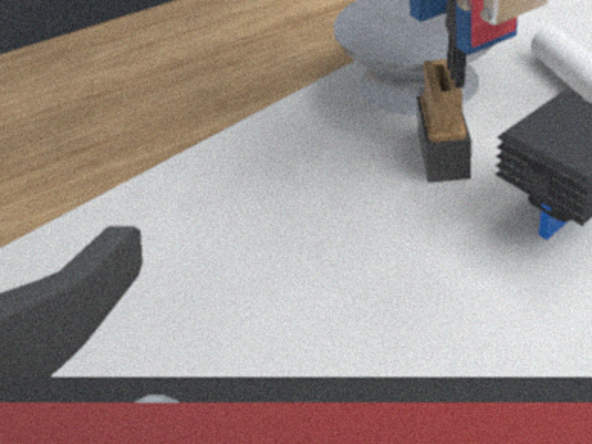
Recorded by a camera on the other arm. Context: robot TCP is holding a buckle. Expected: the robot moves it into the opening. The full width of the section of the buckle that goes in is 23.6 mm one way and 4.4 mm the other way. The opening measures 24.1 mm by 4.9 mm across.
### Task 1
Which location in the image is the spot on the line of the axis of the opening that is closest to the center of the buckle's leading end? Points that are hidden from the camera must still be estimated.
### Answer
(442, 74)
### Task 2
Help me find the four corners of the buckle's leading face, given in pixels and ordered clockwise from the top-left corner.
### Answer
(446, 67), (455, 67), (464, 87), (454, 88)
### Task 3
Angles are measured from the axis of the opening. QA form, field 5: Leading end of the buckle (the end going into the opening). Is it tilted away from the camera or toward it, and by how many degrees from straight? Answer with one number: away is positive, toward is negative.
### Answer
-6°
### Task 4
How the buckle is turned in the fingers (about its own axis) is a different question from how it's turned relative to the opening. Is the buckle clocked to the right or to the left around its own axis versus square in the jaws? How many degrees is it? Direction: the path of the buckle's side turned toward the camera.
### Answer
26 degrees left
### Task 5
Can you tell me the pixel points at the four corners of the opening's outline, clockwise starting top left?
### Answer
(433, 64), (443, 63), (451, 91), (441, 92)
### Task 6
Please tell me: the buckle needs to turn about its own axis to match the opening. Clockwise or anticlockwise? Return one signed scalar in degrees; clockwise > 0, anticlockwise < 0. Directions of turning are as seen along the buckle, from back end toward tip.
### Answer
+1
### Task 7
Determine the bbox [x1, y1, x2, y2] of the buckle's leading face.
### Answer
[446, 67, 464, 88]
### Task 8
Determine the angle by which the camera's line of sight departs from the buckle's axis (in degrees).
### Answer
63
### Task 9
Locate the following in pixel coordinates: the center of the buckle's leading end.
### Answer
(454, 77)
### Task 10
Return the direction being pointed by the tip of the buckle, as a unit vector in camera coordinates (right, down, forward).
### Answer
[0.02, 0.86, 0.50]
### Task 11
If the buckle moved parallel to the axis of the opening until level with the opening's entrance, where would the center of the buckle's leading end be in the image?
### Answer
(454, 80)
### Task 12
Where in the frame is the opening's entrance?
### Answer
(442, 77)
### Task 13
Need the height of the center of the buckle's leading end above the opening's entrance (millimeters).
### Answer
1.8
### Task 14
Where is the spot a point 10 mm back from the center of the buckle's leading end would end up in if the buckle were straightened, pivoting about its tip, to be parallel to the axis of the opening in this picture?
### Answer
(455, 58)
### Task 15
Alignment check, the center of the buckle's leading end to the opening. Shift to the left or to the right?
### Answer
left
